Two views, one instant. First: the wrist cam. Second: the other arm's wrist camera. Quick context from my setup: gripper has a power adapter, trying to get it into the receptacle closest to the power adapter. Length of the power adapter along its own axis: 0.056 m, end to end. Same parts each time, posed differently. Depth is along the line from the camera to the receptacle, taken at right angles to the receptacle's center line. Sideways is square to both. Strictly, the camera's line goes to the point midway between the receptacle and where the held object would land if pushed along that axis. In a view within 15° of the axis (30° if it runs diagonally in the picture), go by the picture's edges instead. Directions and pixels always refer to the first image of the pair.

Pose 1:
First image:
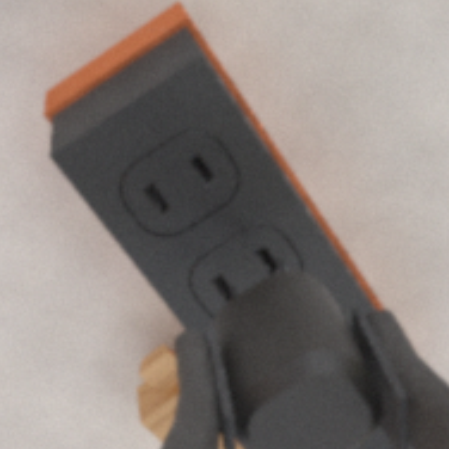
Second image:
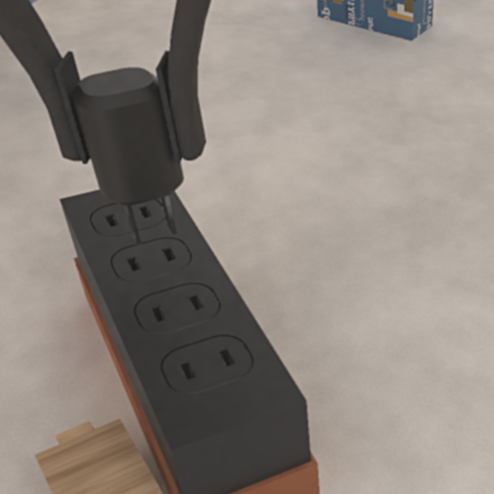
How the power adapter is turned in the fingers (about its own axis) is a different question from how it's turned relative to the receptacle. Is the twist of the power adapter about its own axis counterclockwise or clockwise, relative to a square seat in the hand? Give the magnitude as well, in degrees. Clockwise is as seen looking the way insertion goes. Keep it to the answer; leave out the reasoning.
29 deg counterclockwise
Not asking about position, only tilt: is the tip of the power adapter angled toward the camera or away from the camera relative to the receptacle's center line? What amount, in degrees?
2 deg away
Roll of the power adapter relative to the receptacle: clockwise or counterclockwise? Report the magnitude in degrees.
1 deg counterclockwise
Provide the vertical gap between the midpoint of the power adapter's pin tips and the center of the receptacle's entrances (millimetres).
9

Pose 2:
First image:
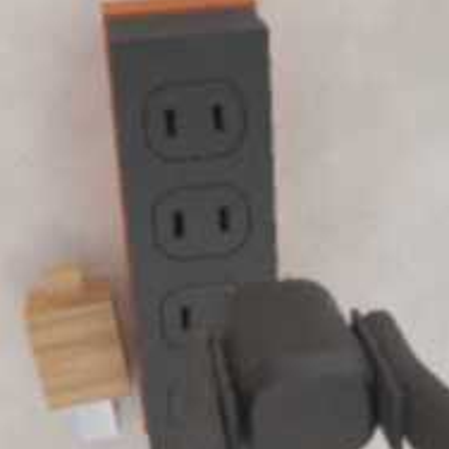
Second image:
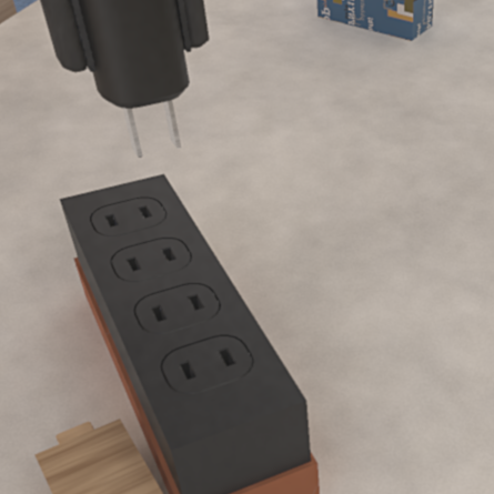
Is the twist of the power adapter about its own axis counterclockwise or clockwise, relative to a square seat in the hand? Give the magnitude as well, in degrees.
0 deg
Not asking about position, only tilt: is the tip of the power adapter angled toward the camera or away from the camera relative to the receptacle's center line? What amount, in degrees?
3 deg away
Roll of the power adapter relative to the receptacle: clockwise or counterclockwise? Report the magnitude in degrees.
1 deg counterclockwise
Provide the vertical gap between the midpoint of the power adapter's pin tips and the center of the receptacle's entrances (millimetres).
41

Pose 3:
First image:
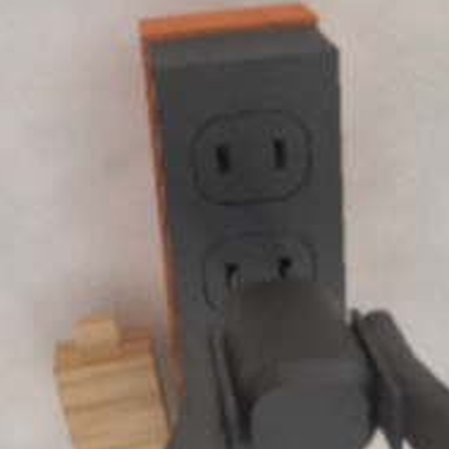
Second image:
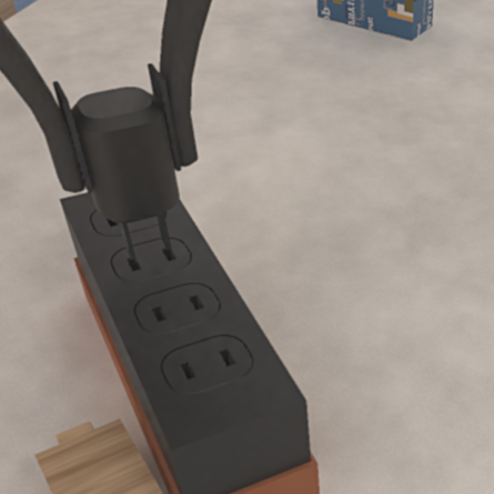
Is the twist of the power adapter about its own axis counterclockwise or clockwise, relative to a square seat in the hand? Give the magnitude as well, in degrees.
0 deg
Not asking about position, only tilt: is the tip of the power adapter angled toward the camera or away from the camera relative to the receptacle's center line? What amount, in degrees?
0 deg
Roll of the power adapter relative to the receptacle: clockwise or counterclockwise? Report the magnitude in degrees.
0 deg
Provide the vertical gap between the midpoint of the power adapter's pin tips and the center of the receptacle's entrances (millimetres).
4
